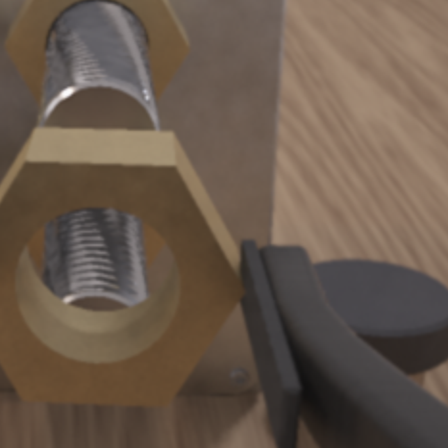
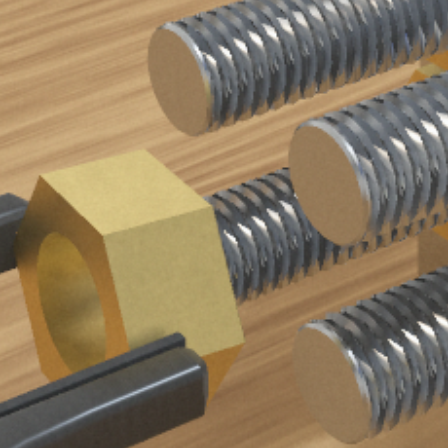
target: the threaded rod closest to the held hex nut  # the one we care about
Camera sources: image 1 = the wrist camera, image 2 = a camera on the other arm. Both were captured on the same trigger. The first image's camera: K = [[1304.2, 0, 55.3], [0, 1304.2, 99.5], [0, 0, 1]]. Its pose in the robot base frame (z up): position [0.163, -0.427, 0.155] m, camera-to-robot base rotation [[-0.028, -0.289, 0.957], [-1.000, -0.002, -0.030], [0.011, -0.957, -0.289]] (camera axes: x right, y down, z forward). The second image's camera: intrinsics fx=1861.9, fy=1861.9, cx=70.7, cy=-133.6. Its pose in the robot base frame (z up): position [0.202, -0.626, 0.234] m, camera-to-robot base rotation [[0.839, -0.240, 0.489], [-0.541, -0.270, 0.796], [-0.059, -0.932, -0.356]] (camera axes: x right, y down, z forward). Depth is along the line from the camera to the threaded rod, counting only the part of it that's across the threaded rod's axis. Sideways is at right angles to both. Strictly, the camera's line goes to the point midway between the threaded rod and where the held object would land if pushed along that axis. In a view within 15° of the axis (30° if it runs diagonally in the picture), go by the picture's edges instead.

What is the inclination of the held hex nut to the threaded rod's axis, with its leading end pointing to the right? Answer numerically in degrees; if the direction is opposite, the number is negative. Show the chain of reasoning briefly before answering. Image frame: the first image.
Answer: Leading end at (101, 241)
10 mm back along its center line: (99, 266)
If it were straight, that would be at (102, 271)
The difference has a component of 2.8 px to the left
At about 7.66 px/mm, that's 2.8 / 7.66 = 0.4 mm
Its rear end leans asin(0.4 / 10) = 2° that way, so its leading end points to the right
=> 2

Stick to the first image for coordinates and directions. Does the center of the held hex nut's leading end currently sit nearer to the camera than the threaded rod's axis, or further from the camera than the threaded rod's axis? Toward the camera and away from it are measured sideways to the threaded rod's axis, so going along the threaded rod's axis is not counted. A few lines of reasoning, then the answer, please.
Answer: The first image: leading end at (101, 241), threaded rod at (99, 141)
The second image: leading end at (176, 276), threaded rod at (324, 184)
Let g be the gap along the axis, d the offset away from the first image's camera, and s the offset to the right in the first image
s ≈ 0.1 mm
In the first image it looks 13.8 mm out along the axis: 0.32 g + 0.95 d = 13.8
In the second image it looks 24.3 mm out along the axis: 0.86 g + 0.29 d - 0.42 s = 24.3
Solving: g = 26.4 mm, d = 5.6 mm
=> Further

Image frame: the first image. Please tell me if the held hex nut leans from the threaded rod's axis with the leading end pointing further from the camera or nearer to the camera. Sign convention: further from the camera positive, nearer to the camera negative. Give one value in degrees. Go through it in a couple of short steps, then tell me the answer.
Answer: If it were straight, the held hex nut would be seen about 23° from end-on
It's seen about 19° from end-on
Its rear end leans 23 - 19 = 4° nearer to the camera, so its leading end points further from the camera
=> 4
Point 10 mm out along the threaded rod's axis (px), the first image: (99, 163)
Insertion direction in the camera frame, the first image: [0.03, -0.29, 0.96]
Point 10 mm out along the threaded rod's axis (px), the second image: (269, 205)
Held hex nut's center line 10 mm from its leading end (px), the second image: (115, 294)
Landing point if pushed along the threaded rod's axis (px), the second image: (326, 218)
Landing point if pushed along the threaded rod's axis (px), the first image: (100, 175)

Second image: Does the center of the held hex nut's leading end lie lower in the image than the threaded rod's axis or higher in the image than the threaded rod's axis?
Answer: Lower

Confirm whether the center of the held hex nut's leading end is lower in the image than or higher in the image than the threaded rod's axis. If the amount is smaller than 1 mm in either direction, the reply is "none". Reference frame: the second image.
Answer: Lower
